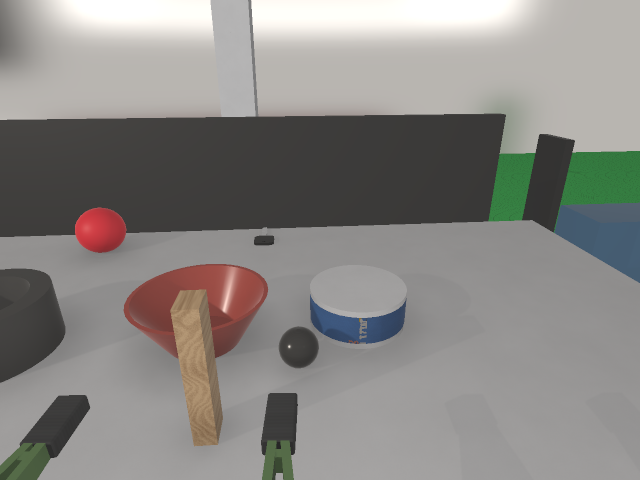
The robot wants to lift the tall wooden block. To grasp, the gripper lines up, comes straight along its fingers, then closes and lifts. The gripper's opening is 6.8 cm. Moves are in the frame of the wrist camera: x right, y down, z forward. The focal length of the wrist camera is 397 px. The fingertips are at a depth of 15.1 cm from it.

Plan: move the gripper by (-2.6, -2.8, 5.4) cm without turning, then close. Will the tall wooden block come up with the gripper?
No

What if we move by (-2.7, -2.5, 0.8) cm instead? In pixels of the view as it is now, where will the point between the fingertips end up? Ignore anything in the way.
(118, 328)

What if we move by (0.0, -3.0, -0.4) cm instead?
(174, 323)

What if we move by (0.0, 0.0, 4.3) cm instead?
(210, 365)

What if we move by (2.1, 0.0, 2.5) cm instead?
(246, 377)
